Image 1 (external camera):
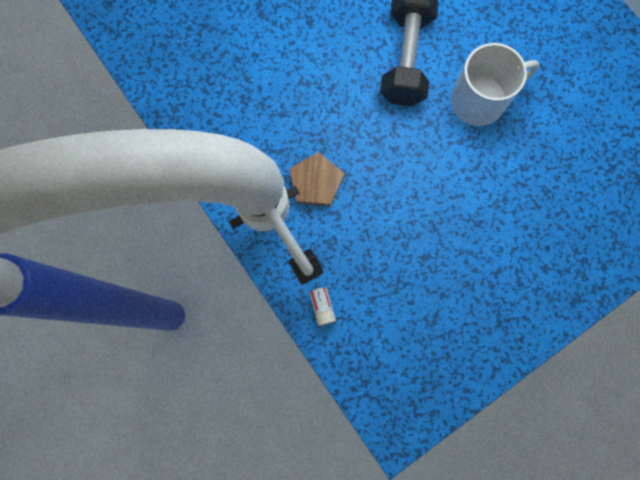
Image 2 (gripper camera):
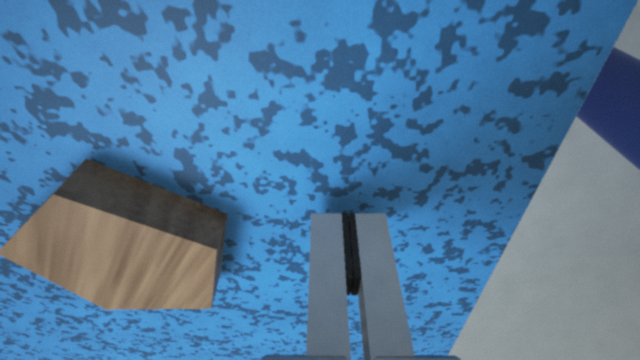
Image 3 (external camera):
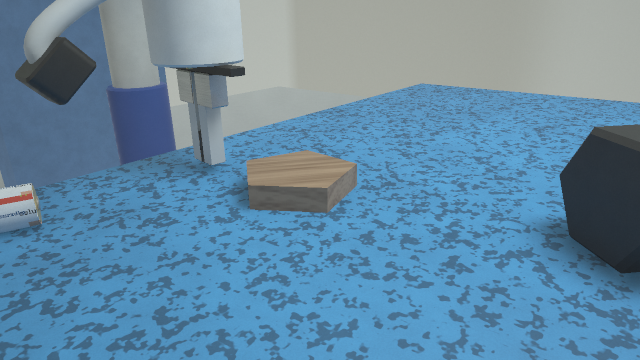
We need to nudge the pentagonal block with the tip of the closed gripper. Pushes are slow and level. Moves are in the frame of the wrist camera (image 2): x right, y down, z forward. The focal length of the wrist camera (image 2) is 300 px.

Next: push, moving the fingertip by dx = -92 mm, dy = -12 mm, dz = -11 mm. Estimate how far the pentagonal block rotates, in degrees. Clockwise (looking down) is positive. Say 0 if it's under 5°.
-19

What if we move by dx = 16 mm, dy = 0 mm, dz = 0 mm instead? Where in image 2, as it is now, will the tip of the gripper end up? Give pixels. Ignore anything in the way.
[389, 222]

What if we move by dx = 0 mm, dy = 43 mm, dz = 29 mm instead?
[341, 304]

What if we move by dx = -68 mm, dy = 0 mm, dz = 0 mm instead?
[169, 222]
